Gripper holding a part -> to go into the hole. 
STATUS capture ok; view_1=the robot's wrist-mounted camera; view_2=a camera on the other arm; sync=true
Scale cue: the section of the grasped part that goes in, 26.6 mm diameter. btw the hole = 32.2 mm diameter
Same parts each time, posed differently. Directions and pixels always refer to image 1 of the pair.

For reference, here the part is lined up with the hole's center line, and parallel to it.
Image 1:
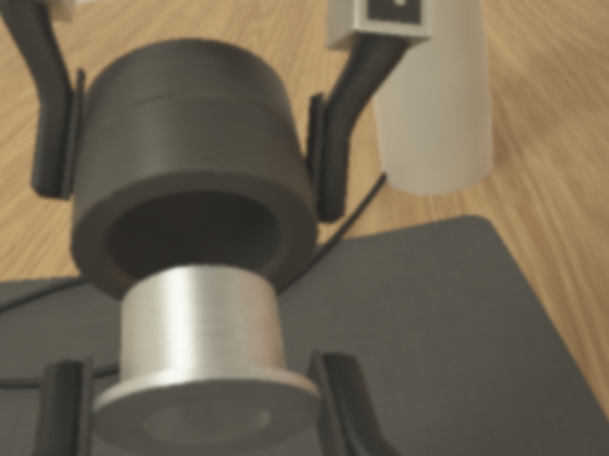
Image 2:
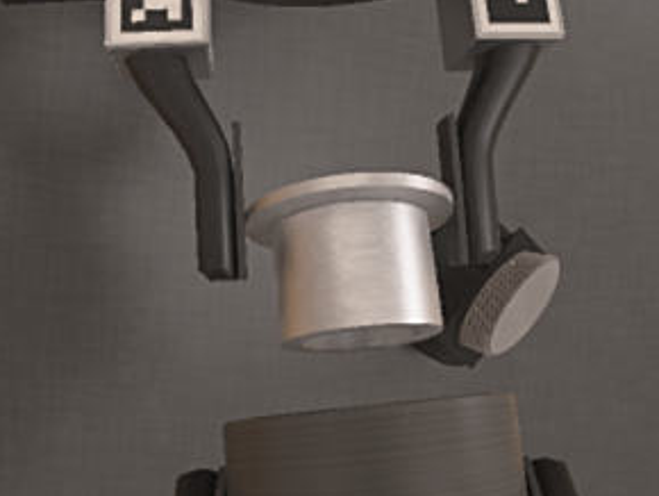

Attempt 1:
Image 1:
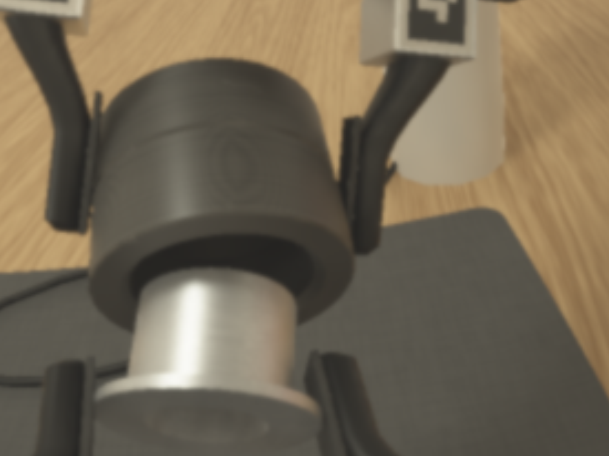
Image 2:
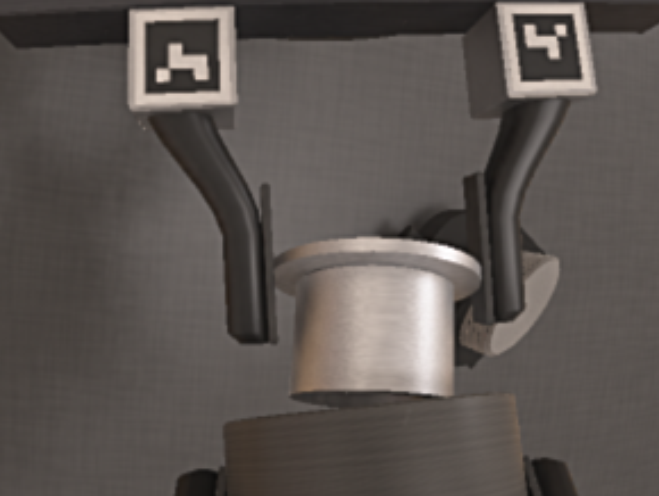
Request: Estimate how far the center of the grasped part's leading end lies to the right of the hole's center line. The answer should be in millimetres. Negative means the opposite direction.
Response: -1.2
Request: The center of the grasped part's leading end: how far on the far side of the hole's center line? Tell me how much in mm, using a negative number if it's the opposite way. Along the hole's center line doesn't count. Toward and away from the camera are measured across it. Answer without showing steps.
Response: 1.8
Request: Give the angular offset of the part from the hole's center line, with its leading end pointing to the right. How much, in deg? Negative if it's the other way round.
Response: 9
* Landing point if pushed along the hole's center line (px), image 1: (216, 295)

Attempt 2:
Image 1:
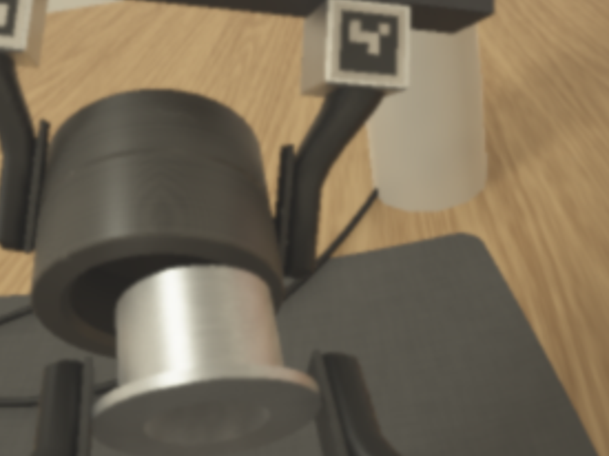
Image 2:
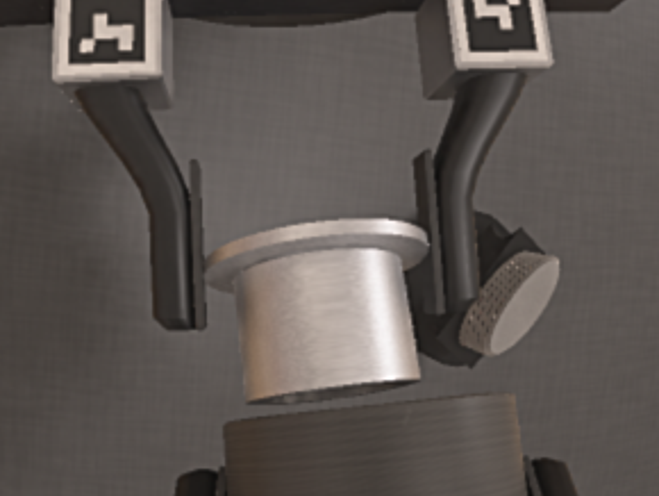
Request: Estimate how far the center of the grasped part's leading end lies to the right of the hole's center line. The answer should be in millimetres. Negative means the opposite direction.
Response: 6.3
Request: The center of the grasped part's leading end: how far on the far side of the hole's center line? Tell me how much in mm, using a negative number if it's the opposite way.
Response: -4.9
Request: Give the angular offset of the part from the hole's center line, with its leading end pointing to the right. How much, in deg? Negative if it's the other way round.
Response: -3
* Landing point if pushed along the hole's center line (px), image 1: (192, 292)

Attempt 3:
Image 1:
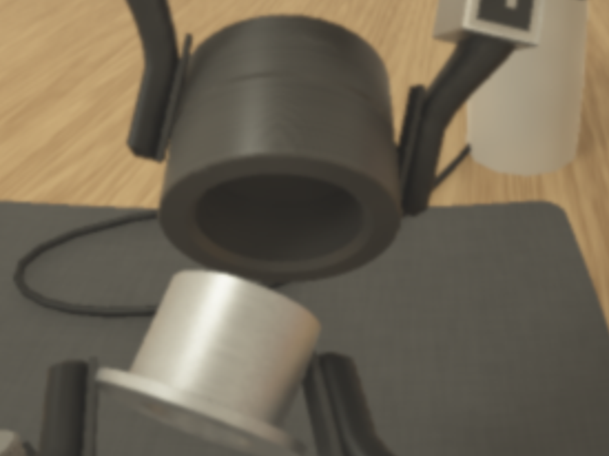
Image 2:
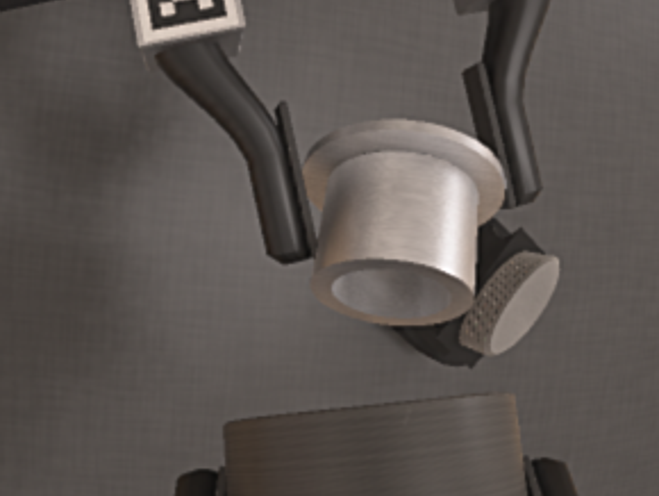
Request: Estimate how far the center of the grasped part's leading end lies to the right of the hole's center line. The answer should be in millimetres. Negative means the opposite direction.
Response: -4.7
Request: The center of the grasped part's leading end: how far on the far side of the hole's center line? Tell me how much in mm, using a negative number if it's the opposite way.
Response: -3.8
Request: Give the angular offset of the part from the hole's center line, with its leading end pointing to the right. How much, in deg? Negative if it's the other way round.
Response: 15
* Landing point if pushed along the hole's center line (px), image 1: (254, 216)

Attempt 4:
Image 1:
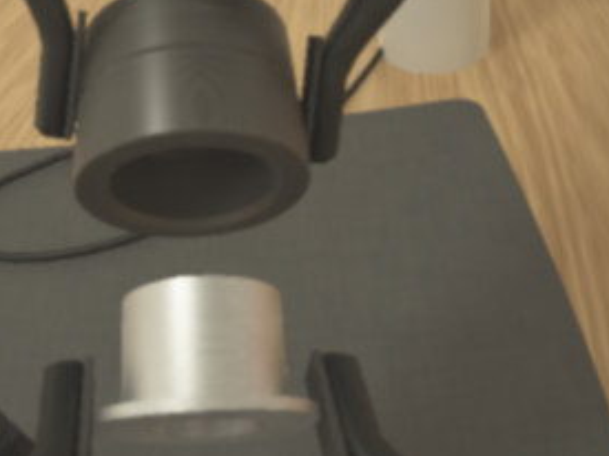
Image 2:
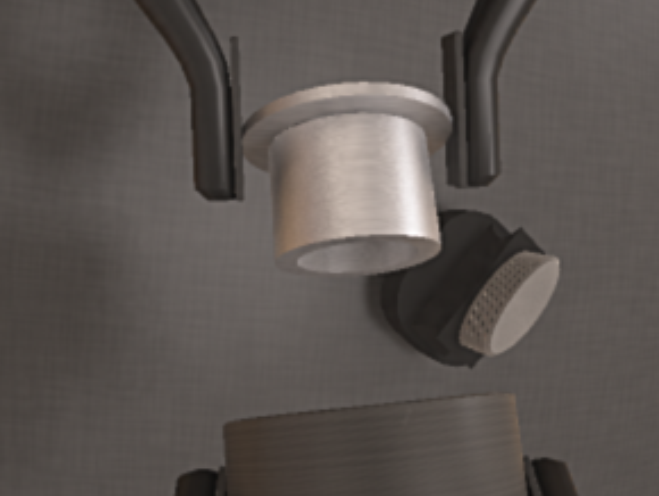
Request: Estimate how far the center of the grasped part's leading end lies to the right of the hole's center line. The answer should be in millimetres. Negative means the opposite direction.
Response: 0.7
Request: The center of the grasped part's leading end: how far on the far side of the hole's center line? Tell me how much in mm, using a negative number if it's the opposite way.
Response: -5.8
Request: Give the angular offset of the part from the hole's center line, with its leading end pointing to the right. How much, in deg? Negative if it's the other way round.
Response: 0
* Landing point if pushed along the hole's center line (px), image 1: (195, 178)
